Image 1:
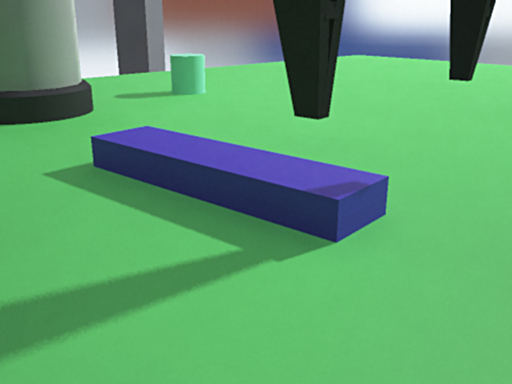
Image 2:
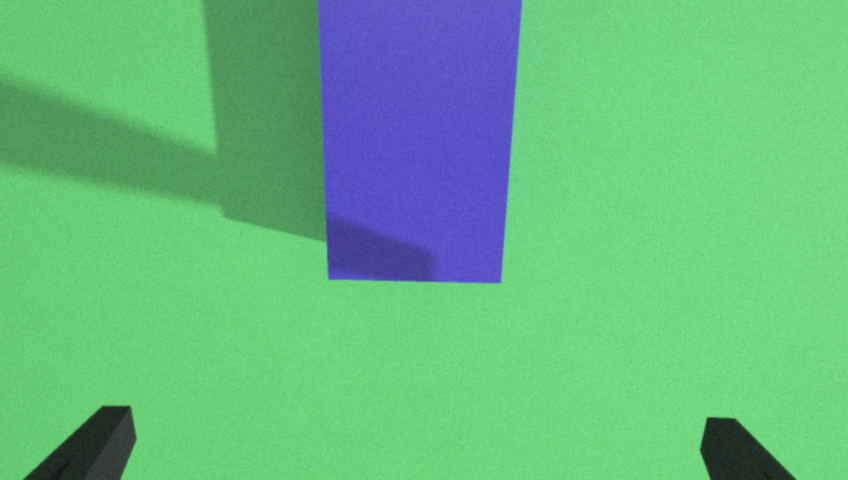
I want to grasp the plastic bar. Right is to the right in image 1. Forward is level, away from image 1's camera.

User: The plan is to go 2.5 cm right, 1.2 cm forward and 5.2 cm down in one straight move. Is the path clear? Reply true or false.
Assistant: false
